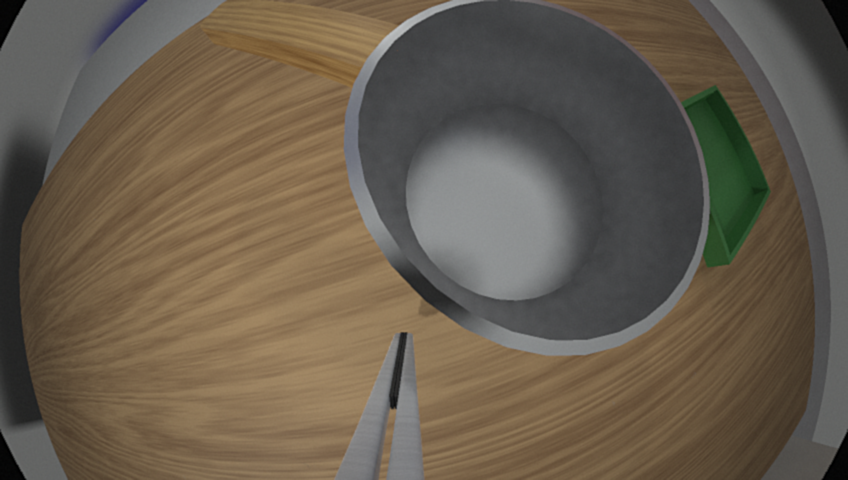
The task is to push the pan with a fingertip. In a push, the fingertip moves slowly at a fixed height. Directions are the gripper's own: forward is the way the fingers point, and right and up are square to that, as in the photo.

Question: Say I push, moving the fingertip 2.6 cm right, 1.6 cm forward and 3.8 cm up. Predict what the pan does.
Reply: It slides along with almost no turn.

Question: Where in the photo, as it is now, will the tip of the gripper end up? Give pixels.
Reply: (472, 233)
